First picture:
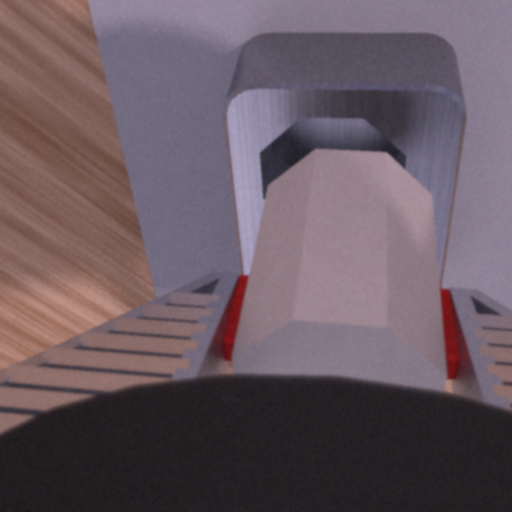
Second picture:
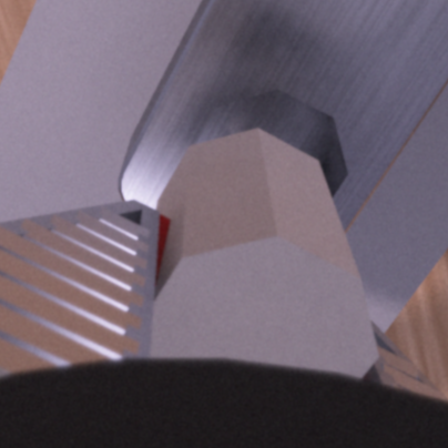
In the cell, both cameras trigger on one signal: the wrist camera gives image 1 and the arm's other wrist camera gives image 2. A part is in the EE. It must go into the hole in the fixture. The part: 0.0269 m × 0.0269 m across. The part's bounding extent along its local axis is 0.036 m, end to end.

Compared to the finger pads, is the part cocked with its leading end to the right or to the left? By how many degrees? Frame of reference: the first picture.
0 deg
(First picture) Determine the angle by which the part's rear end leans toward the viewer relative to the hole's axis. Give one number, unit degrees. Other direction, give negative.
1
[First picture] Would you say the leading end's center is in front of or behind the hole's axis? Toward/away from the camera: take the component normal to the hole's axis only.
in front
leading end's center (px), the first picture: (347, 215)
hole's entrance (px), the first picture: (331, 178)
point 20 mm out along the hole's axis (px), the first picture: (326, 251)
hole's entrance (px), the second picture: (267, 167)
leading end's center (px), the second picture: (244, 210)
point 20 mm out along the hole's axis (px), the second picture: (276, 212)
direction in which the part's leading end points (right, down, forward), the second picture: [0.06, -0.39, 0.92]
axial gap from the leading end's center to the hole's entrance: 15.1 mm
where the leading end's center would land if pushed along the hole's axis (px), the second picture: (241, 176)
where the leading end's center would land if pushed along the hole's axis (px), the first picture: (349, 162)
